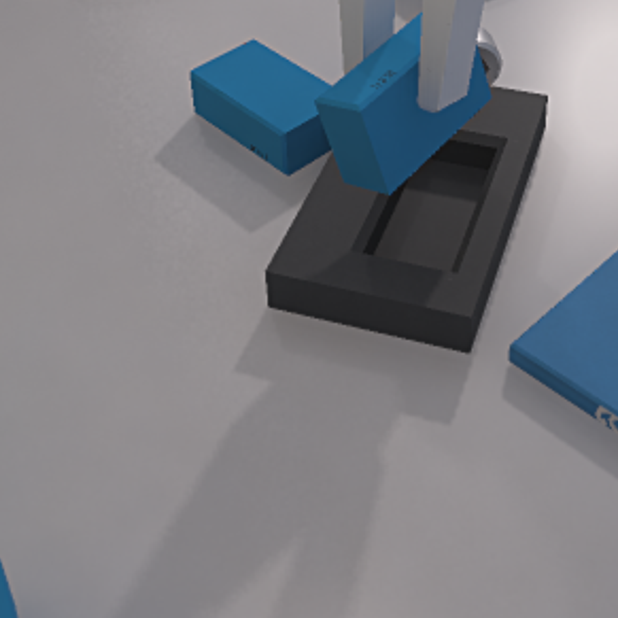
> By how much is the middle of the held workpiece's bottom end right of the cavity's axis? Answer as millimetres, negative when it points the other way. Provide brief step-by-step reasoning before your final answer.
Bottom at (420, 142), cavity at (433, 191)
Gap along the axis ≈ 11.9 mm
Pushed straight in, it lands at (420, 187)
Its miss has a component of 13.2 px left
Scale that way ≈ 4.87 px/mm
Offset = 13.2 / 4.87 = 2.7 mm
Answer: -2.7
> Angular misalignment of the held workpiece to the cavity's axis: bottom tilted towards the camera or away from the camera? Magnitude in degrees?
Towards, 5°
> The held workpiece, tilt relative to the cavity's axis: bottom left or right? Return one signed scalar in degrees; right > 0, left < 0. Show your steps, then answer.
Bottom at (420, 142)
20 mm back along its center line: (393, 58)
If it were straight, that would be at (421, 59)
The difference has a component of 28.1 px left
At about 5.21 px/mm, that's 28.1 / 5.21 = 5.4 mm
Its tail end leans asin(5.4 / 20) = 16° that way, so its bottom points right
Answer: 16
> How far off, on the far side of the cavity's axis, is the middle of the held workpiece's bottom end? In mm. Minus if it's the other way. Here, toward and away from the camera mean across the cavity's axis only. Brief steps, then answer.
Bottom at (420, 142), cavity at (433, 191)
Gap along the axis ≈ 11.9 mm
Pushed straight in, it lands at (420, 187)
Its miss has a component of 2.9 px away from the camera
Scale that way ≈ 3.16 px/mm
Offset = 2.9 / 3.16 = 0.9 mm
Answer: 0.9
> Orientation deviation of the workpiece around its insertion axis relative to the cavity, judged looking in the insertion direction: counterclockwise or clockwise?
clockwise
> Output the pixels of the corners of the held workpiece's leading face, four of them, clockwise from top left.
(350, 184), (448, 95), (487, 102), (390, 195)
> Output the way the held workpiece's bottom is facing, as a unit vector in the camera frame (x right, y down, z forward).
[0.29, 0.84, 0.45]
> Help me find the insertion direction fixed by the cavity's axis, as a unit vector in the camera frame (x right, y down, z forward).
[0.02, 0.83, 0.56]
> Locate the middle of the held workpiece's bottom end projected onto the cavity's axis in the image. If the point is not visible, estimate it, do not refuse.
(434, 145)
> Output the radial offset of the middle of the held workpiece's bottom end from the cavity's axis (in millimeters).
2.9 mm
